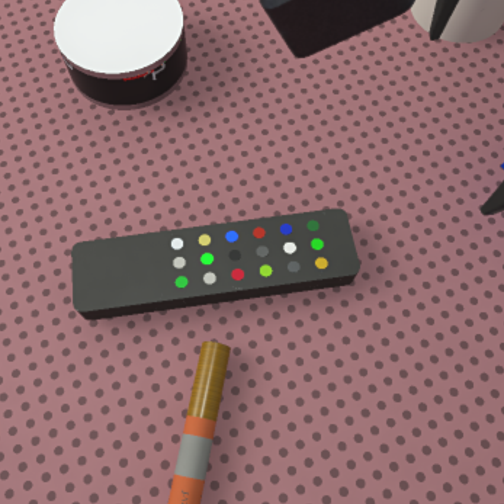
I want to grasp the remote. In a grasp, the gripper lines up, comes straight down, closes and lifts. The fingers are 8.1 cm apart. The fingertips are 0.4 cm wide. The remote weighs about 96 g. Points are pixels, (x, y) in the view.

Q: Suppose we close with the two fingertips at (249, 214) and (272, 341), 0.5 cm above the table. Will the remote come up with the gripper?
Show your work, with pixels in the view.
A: Way in: clear.
The fingers overlap it by 1.2 cm from their tips.
Width at the pads: 4.3 cm
Once gripped, the pads press on it about 5° from head-on.
Weight: about 96 g
Center of mass: (214, 263), 2.6 cm horizontally from the middle of where it's gripped
The pads can hold that.
Answer: Yes.
